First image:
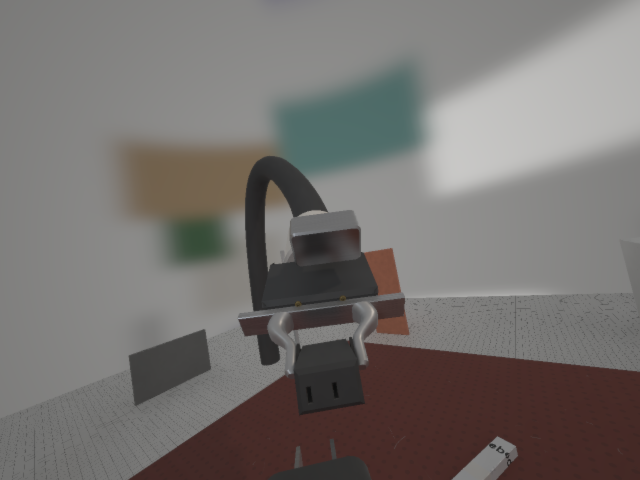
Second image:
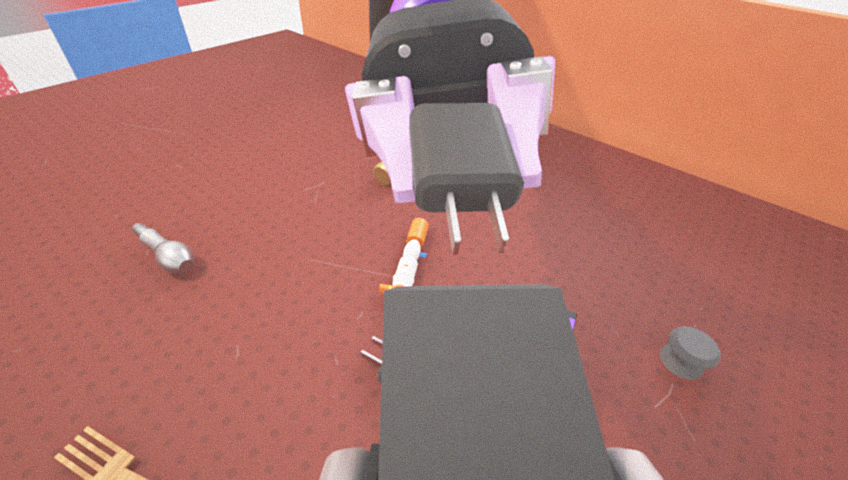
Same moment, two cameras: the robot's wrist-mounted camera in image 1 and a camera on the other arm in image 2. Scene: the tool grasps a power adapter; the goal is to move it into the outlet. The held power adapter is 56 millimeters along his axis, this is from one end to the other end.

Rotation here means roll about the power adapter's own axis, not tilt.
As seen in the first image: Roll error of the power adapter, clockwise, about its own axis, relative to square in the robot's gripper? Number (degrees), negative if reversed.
-10
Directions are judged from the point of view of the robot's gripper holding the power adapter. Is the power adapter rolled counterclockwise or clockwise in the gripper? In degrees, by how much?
Counterclockwise, 10°
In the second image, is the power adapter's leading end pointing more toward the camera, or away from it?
Toward
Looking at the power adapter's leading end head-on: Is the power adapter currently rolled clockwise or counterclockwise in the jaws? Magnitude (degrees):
Clockwise, 10°
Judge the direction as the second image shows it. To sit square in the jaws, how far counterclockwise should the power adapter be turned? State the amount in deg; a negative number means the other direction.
10
